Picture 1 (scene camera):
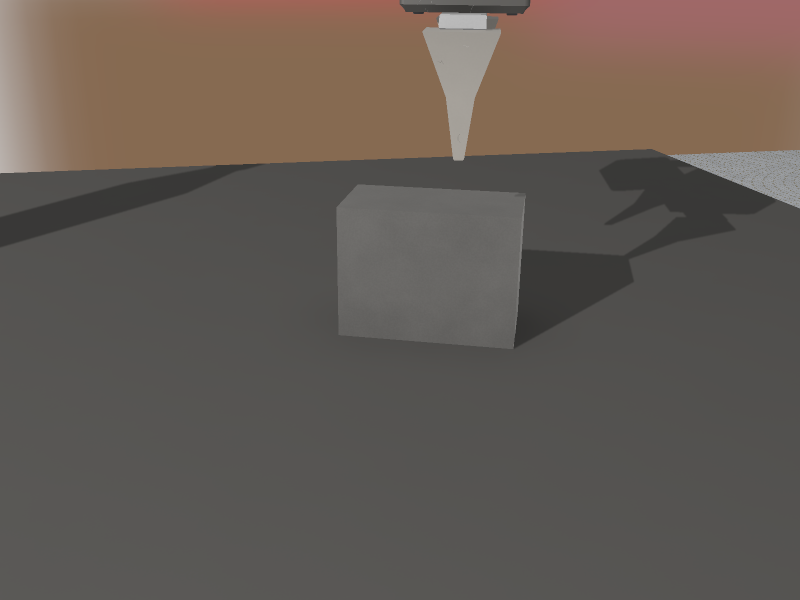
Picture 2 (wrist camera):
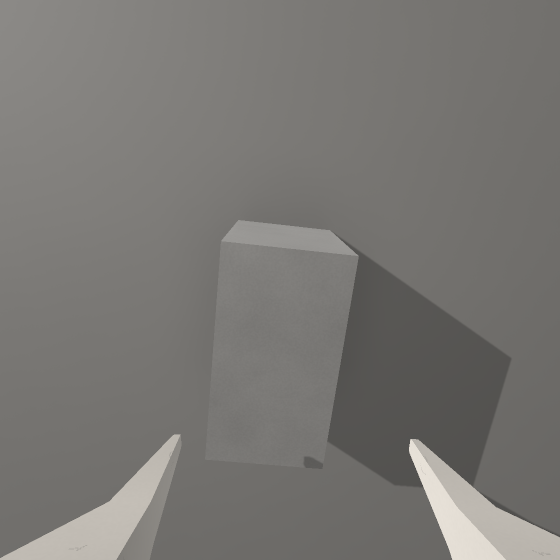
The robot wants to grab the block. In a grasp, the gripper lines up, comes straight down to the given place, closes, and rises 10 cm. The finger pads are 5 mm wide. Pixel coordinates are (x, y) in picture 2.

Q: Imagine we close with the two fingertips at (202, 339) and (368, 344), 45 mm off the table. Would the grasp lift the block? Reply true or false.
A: true
